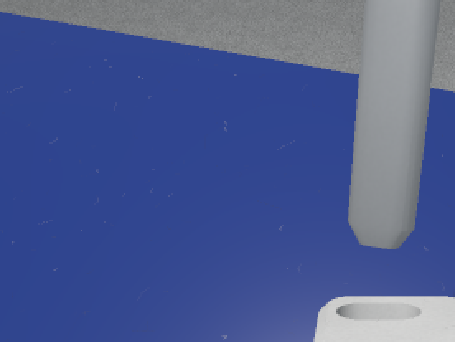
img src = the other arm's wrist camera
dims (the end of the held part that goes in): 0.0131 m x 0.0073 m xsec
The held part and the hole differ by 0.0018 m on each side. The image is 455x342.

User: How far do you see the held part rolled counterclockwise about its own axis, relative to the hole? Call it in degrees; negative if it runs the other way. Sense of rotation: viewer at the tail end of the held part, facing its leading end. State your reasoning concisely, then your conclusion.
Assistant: Across its leading end, its midline runs from (360,242) to (397,248)
Matched to the hole, that would run from (359,243) to (398,246)
So it's rolled about 22° clockwise
Final answer: -22
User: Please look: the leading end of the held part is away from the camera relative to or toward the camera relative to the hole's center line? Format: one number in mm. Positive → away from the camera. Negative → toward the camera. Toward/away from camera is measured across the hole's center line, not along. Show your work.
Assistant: Leading end at (379,245), hole at (378,310)
Gap along the axis ≈ 12.0 mm
Pushed straight in, it lands at (378,304)
Its miss has a component of 6.6 px away from the camera
Scale that way ≈ 1.52 px/mm
Offset = 6.6 / 1.52 = 4.3 mm
Final answer: 4.3
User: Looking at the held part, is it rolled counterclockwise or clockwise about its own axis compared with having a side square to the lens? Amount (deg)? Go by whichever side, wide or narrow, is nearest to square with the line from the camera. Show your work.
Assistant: Across its leading end, its midline runs from (360,242) to (397,248)
Square to the camera, that would run from (359,243) to (398,246)
So it's rolled about 19° clockwise
Final answer: 19° clockwise
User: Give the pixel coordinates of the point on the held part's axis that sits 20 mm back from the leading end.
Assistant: (389,137)
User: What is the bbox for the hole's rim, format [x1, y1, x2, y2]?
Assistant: [336, 302, 421, 319]
